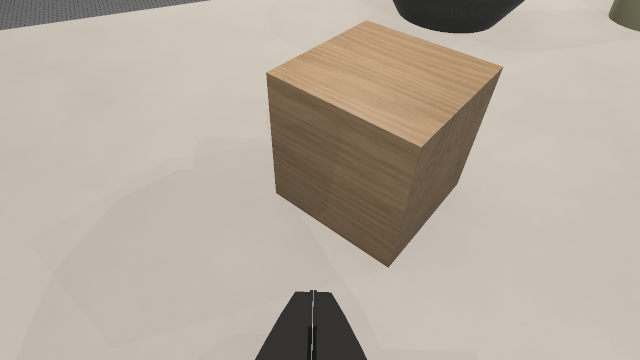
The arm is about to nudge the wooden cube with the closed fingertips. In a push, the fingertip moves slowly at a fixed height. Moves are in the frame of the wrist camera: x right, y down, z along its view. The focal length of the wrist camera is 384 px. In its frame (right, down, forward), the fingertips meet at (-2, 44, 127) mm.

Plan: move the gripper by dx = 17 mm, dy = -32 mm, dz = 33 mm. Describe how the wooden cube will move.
It slides along with almost no turn.
